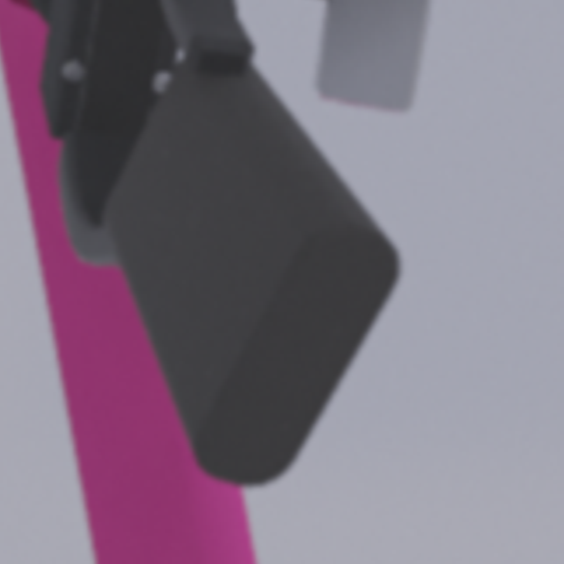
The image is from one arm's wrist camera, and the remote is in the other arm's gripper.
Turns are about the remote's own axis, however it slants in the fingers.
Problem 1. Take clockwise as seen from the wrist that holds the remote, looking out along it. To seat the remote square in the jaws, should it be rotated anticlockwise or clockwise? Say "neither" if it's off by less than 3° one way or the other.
Clockwise
